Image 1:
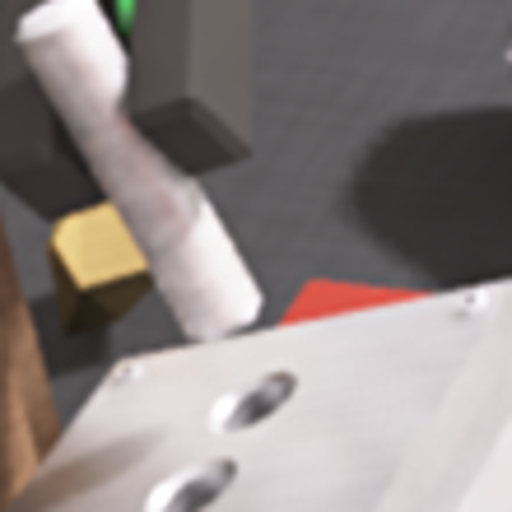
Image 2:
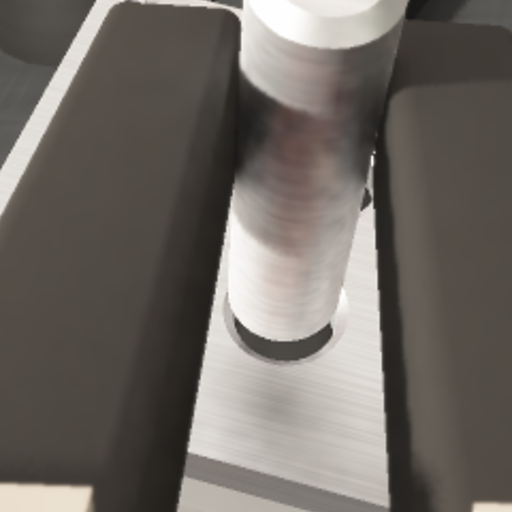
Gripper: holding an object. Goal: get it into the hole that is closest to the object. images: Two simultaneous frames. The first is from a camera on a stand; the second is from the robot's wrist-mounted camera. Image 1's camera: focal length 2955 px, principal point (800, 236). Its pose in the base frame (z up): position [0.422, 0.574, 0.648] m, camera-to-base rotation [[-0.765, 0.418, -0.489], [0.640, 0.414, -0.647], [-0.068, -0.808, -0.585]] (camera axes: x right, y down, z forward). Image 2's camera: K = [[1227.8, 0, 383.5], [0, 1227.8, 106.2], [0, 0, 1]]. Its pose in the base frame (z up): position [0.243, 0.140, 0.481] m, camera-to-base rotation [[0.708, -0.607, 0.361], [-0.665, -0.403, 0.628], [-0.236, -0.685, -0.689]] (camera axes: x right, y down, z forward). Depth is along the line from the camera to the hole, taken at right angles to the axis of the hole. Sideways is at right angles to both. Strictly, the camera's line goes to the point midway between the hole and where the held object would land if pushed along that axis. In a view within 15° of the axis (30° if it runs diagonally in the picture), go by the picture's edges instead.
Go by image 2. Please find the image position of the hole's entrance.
(286, 309)
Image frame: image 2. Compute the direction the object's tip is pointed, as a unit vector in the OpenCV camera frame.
[-0.13, 0.56, 0.82]
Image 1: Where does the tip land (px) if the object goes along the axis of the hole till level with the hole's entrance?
(264, 382)
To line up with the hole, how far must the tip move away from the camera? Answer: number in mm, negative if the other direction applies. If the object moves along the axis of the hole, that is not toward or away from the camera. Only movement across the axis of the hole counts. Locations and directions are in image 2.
5
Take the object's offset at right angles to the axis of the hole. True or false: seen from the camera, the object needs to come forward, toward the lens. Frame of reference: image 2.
False
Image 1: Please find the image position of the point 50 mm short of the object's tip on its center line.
(70, 47)
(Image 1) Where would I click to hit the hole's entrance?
(253, 402)
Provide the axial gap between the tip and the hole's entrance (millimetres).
12 mm
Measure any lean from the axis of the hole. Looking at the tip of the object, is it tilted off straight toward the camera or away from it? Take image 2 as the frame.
Away
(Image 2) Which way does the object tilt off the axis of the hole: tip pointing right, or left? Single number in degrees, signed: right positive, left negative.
-1
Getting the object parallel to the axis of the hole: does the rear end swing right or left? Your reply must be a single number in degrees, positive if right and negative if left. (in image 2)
-1
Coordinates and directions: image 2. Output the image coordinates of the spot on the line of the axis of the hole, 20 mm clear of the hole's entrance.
(296, 215)
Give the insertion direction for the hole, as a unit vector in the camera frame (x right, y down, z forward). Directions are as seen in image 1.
[0.40, 0.80, 0.45]
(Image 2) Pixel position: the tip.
(283, 294)
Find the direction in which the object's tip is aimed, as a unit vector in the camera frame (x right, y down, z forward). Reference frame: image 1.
[0.40, 0.84, 0.36]
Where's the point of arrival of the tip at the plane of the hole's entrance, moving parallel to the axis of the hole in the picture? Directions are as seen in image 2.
(278, 345)
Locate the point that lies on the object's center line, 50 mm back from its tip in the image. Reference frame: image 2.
(322, 20)
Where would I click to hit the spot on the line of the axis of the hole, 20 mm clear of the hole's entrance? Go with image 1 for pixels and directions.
(189, 300)
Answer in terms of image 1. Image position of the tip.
(228, 325)
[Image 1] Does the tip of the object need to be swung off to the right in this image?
Yes.
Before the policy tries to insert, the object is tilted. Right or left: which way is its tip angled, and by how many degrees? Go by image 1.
Left, 2 degrees
